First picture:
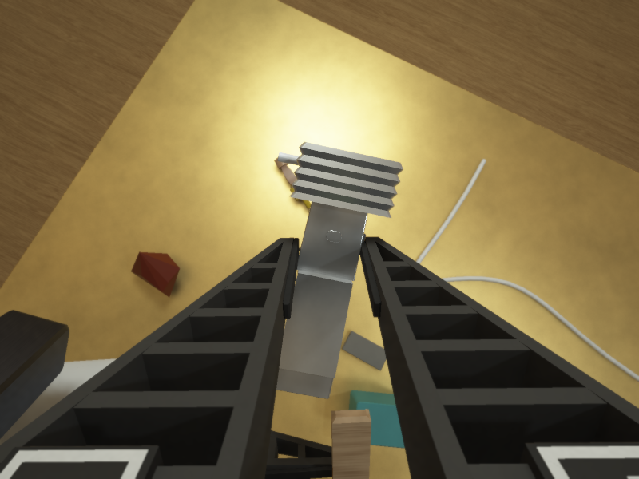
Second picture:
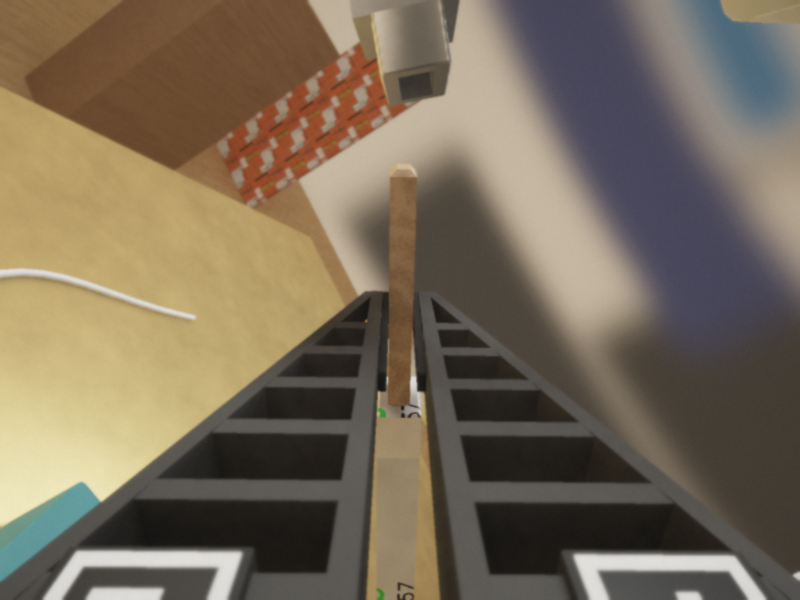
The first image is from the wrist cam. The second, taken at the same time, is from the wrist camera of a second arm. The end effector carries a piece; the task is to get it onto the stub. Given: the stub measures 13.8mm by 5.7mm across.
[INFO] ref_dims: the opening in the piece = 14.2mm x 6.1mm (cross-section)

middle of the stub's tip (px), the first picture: (350, 413)
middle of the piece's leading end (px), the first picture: (300, 384)
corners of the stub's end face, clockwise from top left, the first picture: (335, 410), (365, 409), (366, 415), (336, 417)
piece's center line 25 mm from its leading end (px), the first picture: (315, 315)
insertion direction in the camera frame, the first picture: [0.02, 0.93, 0.37]
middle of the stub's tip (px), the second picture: (403, 166)
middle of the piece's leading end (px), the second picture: (416, 86)
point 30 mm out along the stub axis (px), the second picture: (406, 13)
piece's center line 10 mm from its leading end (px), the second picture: (407, 28)
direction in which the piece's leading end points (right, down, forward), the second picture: [0.18, 0.97, 0.14]
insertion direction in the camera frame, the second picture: [-0.02, 0.93, 0.37]
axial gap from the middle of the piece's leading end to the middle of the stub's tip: 16 mm
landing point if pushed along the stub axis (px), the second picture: (414, 176)
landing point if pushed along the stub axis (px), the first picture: (301, 419)
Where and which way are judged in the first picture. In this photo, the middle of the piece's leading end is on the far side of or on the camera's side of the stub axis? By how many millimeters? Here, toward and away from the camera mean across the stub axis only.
2 mm to the camera's side
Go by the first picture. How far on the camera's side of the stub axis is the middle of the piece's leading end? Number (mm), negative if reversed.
2
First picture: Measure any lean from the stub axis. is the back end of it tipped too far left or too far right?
right
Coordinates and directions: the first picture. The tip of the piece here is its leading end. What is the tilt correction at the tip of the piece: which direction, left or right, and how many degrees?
Right, 13°
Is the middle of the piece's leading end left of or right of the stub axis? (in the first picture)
left
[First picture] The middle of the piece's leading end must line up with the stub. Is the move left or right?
right
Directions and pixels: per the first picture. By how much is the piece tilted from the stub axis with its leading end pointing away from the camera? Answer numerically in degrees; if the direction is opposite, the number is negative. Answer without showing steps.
-12
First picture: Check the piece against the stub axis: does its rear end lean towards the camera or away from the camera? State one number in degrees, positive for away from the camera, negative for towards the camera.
12
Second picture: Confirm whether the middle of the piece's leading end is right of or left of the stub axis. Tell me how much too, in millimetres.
2 mm right
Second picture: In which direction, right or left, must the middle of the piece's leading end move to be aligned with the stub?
left
